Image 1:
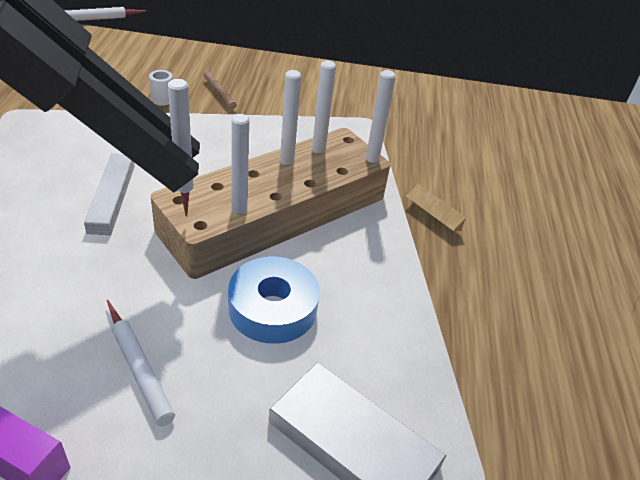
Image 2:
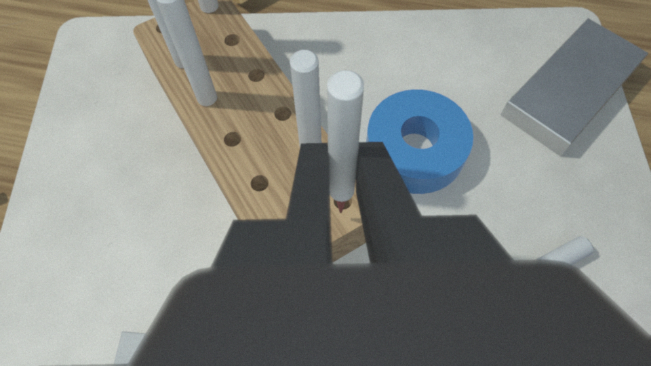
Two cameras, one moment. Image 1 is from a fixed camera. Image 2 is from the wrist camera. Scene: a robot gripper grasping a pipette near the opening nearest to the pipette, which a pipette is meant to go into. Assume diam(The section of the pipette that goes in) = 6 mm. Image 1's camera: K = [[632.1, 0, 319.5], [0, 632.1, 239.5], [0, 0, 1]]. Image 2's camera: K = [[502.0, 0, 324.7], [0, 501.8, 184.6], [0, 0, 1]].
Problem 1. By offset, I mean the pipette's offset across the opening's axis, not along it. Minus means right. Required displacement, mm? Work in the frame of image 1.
-8.1 mm
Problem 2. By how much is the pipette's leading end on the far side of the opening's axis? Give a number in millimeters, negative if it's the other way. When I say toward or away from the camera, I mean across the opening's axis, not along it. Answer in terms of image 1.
1.9
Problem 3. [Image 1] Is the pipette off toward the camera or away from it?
away
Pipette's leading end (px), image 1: [186, 215]
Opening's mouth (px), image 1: [200, 225]
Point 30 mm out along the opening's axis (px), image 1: [198, 187]
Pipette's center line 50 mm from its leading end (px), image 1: [182, 148]
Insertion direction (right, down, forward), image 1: [-0.10, 0.72, 0.68]
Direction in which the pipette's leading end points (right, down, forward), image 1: [-0.10, 0.72, 0.68]
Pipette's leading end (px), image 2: [340, 211]
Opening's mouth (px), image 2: [342, 201]
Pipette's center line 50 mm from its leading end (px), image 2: [342, 156]
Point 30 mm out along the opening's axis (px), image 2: [344, 170]
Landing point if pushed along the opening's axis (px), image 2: [340, 217]
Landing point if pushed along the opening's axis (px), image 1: [187, 224]
